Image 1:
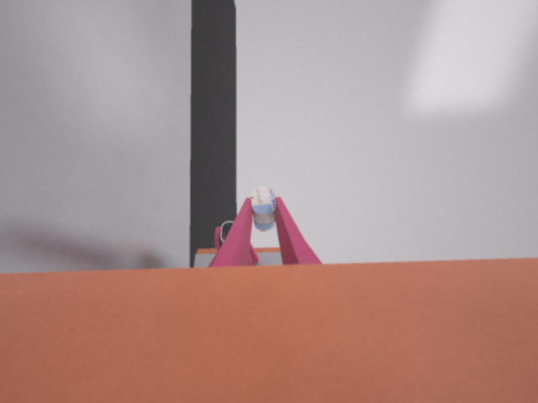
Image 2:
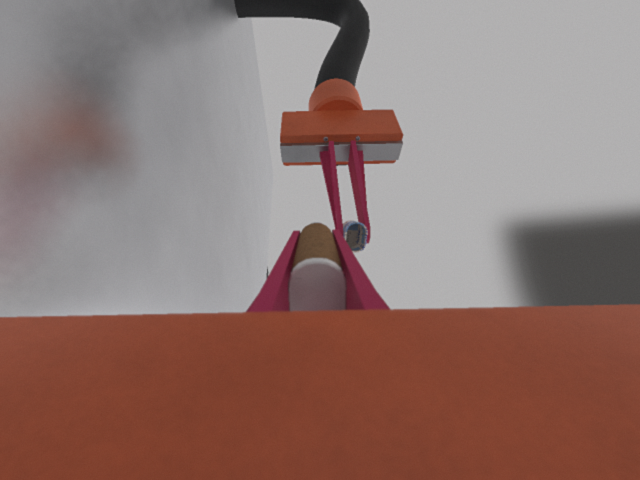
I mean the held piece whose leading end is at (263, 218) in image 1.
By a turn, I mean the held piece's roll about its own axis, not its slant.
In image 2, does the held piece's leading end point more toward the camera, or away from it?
toward
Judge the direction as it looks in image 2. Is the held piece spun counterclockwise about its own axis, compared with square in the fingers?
no
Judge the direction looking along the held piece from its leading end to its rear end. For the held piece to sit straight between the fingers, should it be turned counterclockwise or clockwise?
counterclockwise
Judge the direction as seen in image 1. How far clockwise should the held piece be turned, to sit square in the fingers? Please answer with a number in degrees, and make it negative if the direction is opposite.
+6
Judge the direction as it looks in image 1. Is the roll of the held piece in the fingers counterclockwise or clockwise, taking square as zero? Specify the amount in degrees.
counterclockwise, 6°
